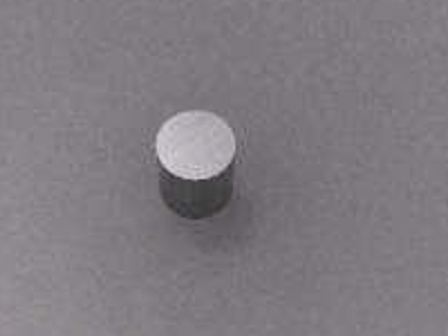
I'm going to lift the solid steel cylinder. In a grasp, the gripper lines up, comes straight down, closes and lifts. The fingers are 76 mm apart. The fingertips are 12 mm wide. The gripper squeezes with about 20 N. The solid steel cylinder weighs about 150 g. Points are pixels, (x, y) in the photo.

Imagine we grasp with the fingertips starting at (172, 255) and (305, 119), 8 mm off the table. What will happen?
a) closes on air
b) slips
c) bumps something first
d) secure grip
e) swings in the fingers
b
